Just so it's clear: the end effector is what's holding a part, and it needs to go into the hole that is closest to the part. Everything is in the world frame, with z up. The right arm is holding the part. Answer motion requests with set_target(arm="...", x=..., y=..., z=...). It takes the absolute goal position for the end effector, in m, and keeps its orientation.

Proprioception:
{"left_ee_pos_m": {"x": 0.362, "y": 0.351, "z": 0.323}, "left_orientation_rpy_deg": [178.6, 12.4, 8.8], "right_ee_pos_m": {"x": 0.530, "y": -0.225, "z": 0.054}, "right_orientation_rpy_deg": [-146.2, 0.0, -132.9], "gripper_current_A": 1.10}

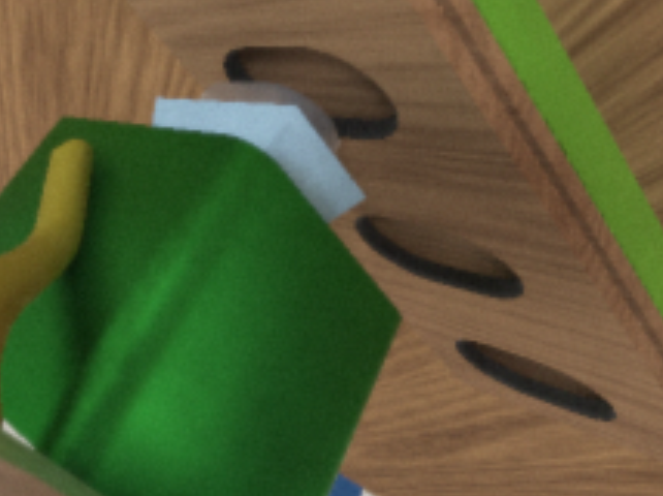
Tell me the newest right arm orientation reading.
[-146.2, 0.0, -132.9]

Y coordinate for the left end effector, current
0.351
